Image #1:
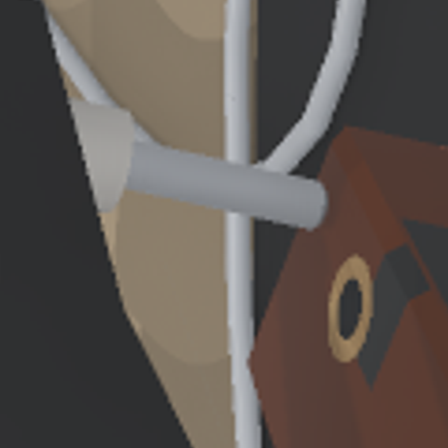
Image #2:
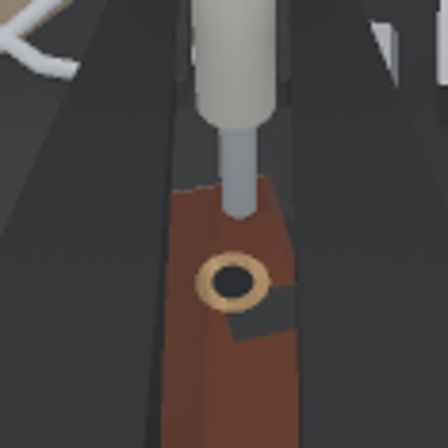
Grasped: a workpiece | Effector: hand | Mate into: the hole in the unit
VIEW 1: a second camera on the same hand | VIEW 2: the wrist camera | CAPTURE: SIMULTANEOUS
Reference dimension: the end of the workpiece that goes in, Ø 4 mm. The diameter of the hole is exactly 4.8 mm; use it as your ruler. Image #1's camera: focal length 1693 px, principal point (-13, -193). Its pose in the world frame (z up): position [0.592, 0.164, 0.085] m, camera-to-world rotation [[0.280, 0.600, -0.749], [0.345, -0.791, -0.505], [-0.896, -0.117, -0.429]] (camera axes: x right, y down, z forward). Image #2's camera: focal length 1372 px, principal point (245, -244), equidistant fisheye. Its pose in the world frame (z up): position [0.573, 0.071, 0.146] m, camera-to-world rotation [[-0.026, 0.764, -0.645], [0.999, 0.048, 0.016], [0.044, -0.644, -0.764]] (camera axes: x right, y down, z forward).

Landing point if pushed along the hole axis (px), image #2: (240, 212)
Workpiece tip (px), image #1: (321, 206)
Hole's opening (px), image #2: (232, 282)
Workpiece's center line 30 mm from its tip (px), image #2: (233, 18)

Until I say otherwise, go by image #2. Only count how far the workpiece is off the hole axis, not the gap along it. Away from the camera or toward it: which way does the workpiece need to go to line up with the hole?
toward
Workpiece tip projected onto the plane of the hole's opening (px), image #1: (330, 208)
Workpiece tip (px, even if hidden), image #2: (239, 207)

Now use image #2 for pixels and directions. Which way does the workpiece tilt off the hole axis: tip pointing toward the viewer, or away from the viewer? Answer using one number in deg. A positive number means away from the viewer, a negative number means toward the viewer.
-1

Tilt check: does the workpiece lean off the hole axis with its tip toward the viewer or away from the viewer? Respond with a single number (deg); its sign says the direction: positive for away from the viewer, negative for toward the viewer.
-1
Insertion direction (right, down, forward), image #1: [0.96, 0.23, 0.15]
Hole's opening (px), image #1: (349, 308)
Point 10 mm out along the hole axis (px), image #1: (230, 284)
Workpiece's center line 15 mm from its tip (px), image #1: (151, 169)
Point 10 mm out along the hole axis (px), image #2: (229, 227)
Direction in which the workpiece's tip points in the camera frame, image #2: [0.02, 0.85, 0.53]
